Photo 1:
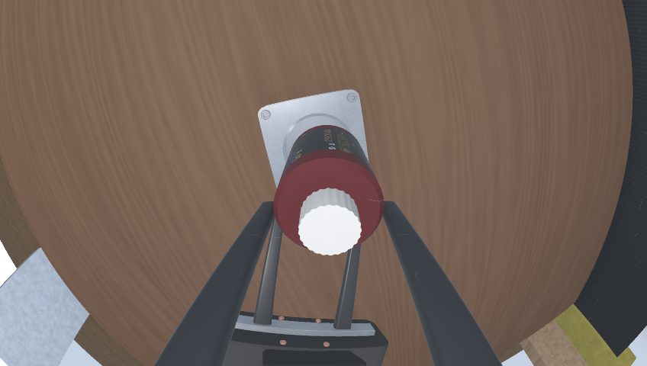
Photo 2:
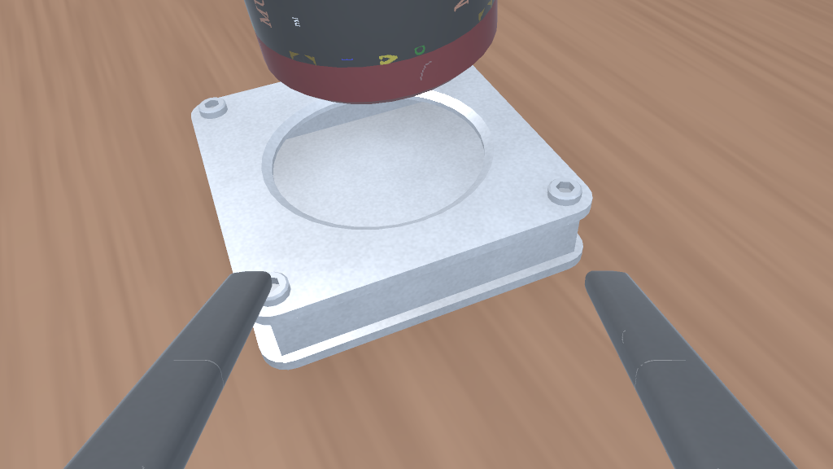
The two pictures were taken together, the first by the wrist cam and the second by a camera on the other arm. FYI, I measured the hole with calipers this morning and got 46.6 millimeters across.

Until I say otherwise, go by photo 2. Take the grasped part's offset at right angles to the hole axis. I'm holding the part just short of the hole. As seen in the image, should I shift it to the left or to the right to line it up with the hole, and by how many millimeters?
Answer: To the left, 3 mm
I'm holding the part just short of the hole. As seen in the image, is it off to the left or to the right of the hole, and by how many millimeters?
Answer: To the right, 3 mm
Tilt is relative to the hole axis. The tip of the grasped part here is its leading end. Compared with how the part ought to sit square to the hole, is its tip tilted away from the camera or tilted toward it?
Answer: Away from the camera
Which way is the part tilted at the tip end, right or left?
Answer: Right
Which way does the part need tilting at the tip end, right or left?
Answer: Left
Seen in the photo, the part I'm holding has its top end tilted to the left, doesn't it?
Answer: Yes
